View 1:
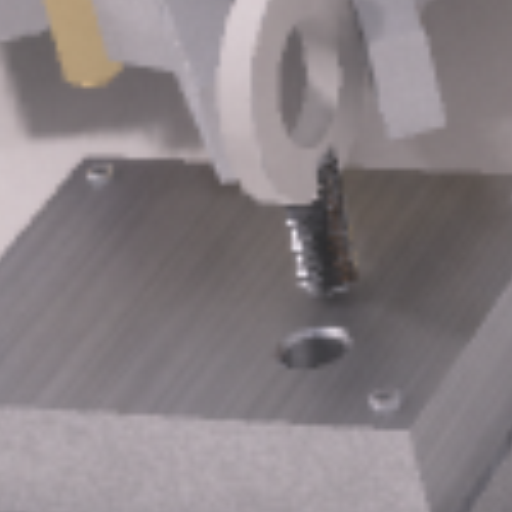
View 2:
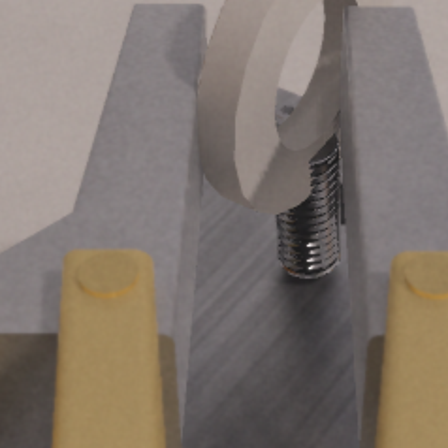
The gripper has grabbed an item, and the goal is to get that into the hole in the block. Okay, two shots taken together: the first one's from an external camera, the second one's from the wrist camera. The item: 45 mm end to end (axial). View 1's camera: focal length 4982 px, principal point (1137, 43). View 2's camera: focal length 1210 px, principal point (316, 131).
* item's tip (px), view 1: (329, 281)
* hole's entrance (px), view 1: (312, 348)
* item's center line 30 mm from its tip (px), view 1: (291, 77)
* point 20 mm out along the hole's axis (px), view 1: (279, 218)
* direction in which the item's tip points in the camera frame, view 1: [0.09, 0.90, 0.43]
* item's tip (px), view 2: (309, 255)
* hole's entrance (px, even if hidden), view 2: (341, 199)
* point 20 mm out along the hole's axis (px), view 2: (348, 73)
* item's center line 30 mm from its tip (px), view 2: (300, 61)
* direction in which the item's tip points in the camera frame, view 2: [0.03, 0.75, 0.66]
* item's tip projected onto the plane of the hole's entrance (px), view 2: (308, 265)
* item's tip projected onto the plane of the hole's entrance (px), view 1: (331, 291)
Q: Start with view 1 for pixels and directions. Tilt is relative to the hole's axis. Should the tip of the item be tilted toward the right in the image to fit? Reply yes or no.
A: yes
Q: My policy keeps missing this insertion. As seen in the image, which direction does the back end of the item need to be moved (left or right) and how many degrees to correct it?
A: Left, 3 degrees
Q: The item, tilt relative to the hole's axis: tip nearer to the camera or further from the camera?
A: nearer
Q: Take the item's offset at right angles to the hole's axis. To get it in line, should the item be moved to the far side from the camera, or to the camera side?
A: To the camera side, 13 mm.
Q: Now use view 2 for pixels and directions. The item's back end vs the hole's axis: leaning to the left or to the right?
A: left
